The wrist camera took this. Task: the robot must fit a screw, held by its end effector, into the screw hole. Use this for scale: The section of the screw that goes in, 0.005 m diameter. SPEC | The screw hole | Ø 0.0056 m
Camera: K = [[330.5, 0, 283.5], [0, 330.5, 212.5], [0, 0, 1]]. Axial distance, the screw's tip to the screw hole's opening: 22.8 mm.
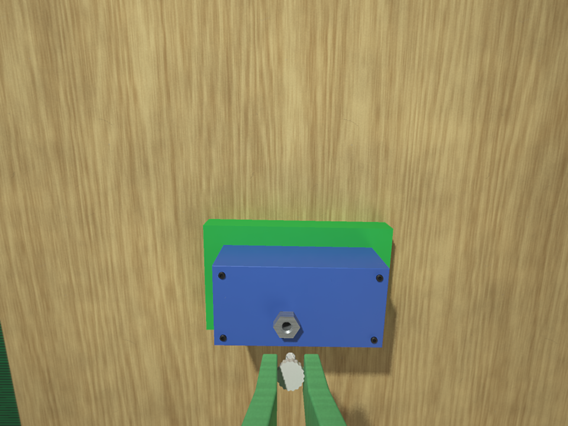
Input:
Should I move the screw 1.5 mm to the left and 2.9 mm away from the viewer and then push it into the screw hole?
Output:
No. That move goes the wrong way. Tilt the screw's tail end 20° away from the viewer, pivoting on its tip. Shift the screw 1.5 mm to the left and 2.9 mm toward the viewer. Then slide it straight in.
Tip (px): (290, 357)
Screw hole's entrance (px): (286, 327)
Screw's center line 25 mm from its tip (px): (290, 374)
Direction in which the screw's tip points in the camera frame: [0.02, 0.14, 0.99]
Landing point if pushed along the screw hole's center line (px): (289, 331)
